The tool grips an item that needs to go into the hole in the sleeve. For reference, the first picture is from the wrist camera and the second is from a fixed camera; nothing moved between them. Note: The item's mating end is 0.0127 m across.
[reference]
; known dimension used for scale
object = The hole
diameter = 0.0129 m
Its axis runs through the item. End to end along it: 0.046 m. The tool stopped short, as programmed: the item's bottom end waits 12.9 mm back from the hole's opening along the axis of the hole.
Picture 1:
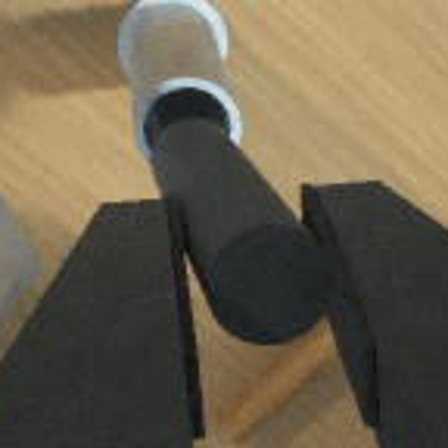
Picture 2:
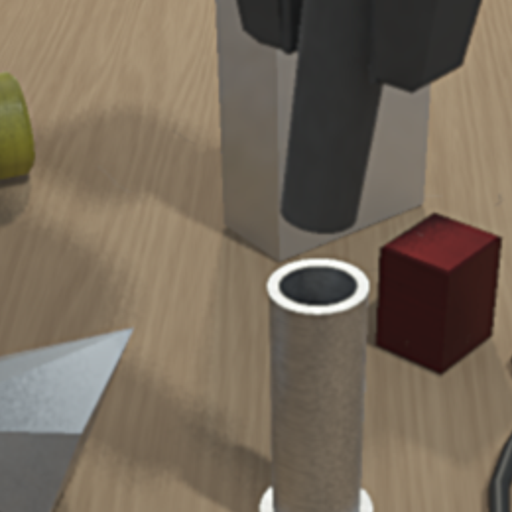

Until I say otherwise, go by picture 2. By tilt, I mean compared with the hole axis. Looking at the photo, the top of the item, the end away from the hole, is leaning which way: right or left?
right

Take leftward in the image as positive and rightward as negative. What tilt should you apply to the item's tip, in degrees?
-7°

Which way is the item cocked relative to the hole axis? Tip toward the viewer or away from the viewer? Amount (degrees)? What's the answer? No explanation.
2° away

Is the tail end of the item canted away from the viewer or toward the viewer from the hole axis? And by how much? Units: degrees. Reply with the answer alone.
2° toward
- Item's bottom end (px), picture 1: (192, 159)
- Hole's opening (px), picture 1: (187, 128)
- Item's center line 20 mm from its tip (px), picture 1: (221, 206)
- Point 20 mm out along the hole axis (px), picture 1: (195, 178)
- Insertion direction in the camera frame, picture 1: [0.06, -0.27, 0.96]
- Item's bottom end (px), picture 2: (318, 213)
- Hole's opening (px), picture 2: (318, 285)
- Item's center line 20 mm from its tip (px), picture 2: (337, 93)
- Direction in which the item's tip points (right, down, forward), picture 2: [-0.07, 0.77, 0.64]
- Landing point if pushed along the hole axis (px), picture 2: (318, 285)
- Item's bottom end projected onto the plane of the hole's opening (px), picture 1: (187, 128)

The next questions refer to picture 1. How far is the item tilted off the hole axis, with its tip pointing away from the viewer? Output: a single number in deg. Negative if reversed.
3

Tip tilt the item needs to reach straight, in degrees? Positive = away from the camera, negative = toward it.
-3°
